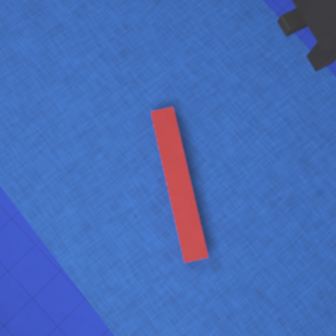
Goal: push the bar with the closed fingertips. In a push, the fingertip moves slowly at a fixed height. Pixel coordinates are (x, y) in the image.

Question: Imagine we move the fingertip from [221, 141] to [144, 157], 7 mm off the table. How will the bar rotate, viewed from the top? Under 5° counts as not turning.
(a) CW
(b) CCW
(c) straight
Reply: b
